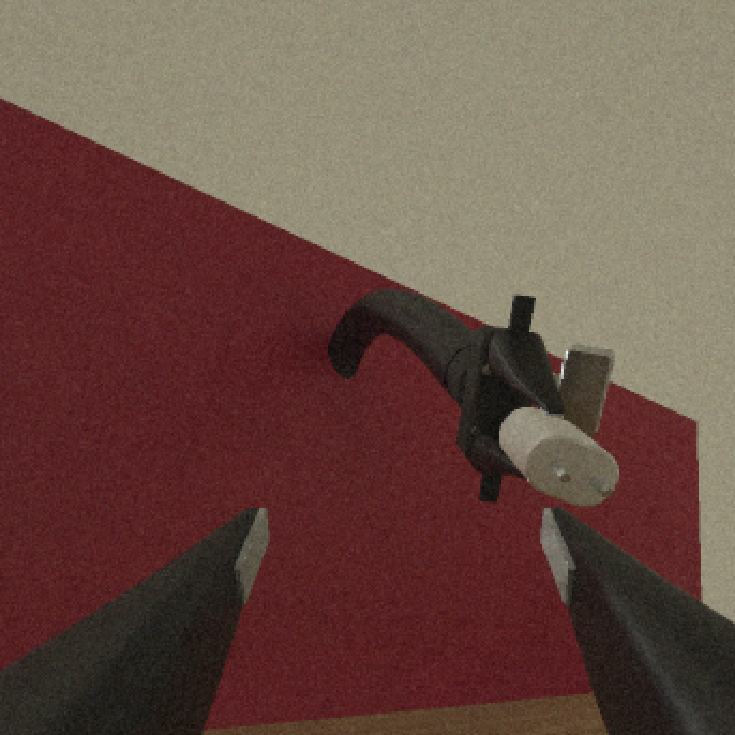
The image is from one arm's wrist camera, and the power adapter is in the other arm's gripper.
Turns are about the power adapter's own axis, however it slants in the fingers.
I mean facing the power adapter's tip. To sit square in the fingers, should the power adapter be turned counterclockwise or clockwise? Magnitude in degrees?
counterclockwise, 16°
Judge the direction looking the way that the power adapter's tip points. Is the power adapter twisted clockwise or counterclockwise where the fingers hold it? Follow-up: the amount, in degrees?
counterclockwise, 16°
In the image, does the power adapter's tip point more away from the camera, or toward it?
toward
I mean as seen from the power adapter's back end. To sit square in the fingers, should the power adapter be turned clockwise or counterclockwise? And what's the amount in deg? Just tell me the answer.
clockwise, 16°
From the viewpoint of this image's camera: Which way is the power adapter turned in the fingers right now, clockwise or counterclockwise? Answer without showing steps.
clockwise
